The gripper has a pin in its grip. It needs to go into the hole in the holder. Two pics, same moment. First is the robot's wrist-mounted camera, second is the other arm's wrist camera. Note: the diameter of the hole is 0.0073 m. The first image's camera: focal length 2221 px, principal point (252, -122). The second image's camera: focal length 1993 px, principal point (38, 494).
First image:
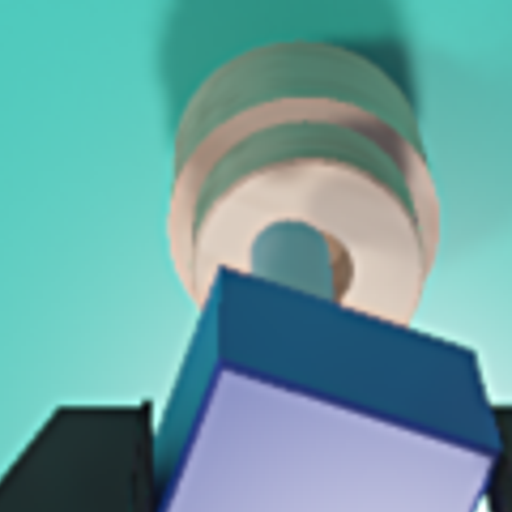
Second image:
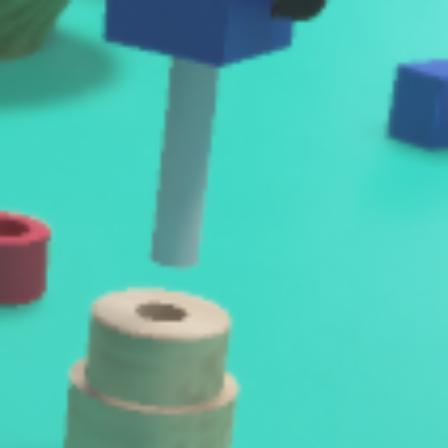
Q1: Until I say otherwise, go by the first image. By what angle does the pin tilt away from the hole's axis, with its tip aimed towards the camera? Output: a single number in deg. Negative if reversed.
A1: 0
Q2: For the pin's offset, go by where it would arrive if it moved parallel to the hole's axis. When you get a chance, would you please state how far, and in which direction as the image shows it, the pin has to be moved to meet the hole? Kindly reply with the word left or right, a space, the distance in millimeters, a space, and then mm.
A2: right 1.4 mm
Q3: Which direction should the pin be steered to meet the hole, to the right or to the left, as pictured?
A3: It should be steered to the right.
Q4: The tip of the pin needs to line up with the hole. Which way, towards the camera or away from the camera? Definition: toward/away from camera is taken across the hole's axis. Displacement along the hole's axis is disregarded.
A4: away
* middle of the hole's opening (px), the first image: (308, 271)
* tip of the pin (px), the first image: (289, 257)
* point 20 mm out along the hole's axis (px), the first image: (318, 379)
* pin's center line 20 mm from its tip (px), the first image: (297, 370)
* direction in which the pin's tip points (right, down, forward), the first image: [-0.01, -0.21, 0.98]
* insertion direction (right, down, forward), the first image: [-0.01, -0.21, 0.98]
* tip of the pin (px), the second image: (174, 260)
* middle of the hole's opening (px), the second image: (161, 312)
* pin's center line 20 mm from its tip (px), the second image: (190, 107)
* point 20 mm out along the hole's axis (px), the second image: (177, 166)
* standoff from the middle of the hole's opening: 9.1 mm
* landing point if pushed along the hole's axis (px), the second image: (166, 326)
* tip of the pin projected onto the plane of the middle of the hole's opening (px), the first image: (286, 213)
